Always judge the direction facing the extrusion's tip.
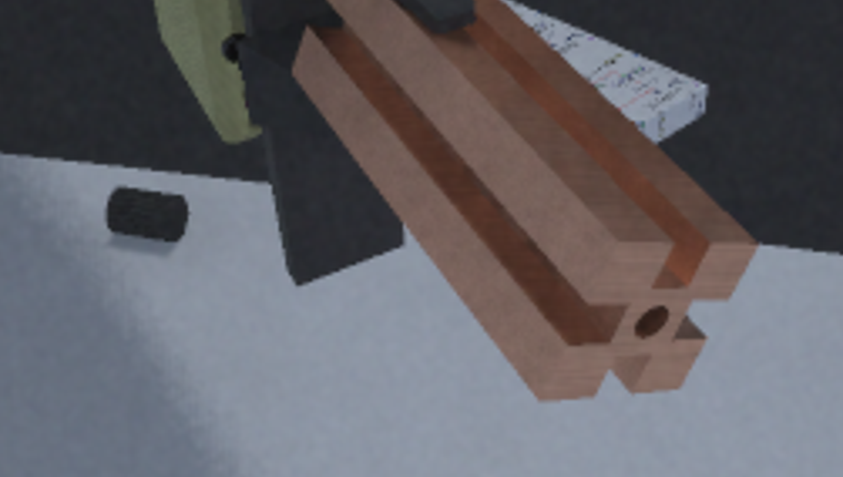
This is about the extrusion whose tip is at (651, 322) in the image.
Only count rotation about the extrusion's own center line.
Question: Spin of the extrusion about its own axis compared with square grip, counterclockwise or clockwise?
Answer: Clockwise
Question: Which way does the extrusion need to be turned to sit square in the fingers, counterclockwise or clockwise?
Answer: Counterclockwise
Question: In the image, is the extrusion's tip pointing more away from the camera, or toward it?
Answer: Toward
